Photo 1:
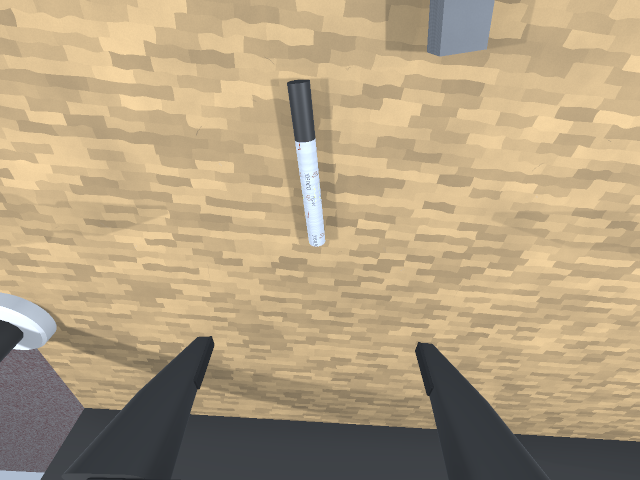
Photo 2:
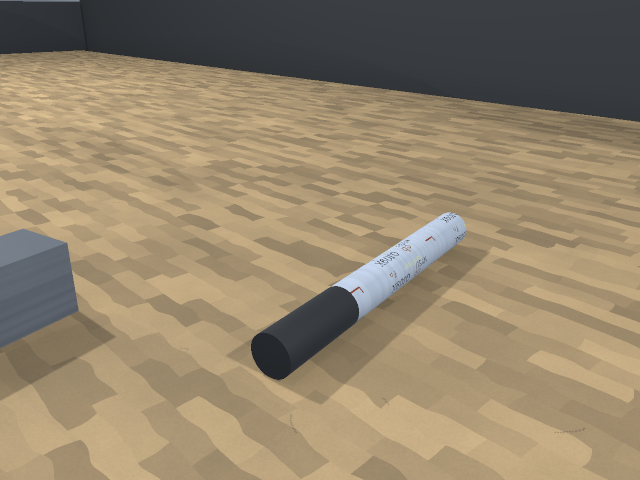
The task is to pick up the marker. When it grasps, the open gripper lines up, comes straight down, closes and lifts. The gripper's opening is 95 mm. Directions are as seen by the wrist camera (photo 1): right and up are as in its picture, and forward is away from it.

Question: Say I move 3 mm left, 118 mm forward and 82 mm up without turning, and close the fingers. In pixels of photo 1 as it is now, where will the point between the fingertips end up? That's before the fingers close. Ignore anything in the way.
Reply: (314, 200)

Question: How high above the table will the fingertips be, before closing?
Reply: 14 mm

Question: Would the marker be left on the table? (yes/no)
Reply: yes
